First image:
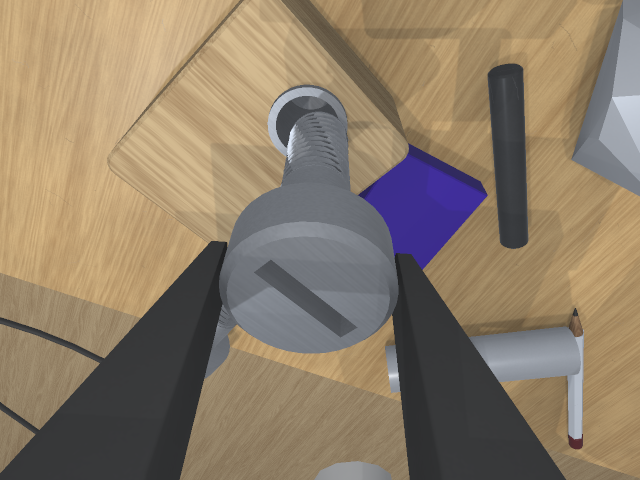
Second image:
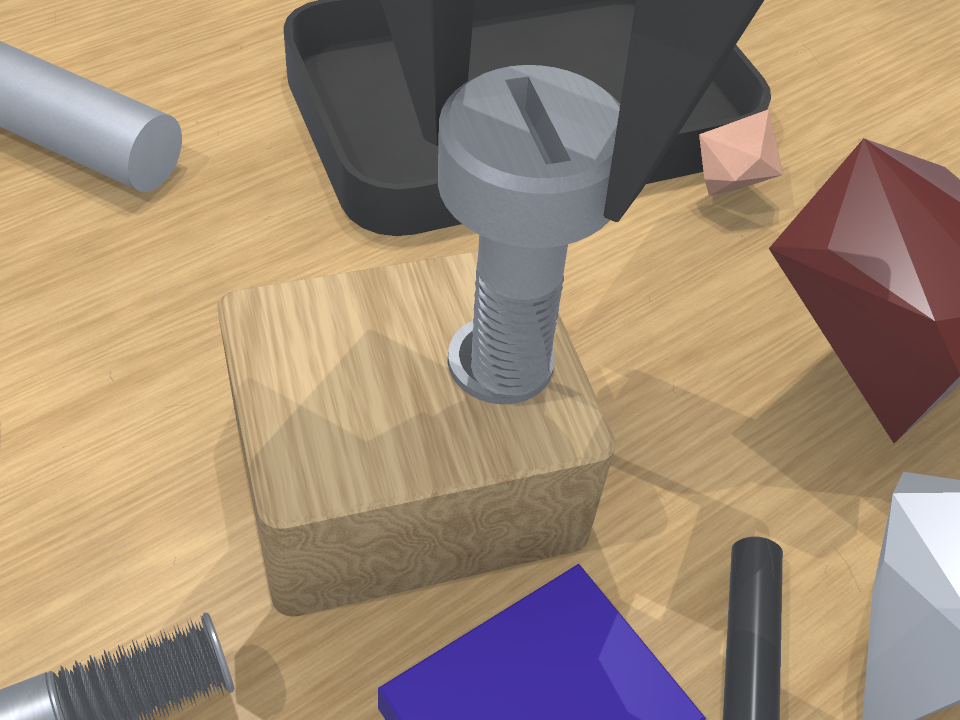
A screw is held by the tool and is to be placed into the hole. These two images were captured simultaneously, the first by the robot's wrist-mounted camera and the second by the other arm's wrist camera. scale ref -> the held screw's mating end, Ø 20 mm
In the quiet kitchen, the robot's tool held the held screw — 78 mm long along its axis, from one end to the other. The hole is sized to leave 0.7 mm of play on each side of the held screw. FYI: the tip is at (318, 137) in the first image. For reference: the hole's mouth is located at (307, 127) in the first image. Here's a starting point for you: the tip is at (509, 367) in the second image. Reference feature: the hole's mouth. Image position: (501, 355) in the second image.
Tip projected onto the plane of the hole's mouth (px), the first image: (318, 136)
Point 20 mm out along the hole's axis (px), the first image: (305, 153)
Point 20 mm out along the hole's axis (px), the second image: (508, 302)
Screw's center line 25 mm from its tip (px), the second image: (517, 299)
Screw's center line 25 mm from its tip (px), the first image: (316, 175)
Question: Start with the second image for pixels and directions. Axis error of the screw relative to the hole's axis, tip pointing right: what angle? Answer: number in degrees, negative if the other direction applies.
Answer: 1.4
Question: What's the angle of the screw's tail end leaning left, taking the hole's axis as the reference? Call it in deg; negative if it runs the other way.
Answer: 1.4
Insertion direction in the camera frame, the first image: [0.01, -0.60, 0.80]
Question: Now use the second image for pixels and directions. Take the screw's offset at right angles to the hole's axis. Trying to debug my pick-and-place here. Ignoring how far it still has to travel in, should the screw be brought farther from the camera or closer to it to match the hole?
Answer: Farther
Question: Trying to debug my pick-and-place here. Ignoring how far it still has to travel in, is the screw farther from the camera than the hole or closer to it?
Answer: Closer
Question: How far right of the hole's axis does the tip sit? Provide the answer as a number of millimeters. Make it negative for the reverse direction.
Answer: 2.5
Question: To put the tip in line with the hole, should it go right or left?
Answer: Left
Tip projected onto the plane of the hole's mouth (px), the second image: (509, 370)
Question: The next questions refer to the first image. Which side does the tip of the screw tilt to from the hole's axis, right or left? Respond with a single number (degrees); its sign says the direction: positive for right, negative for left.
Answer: 1.1
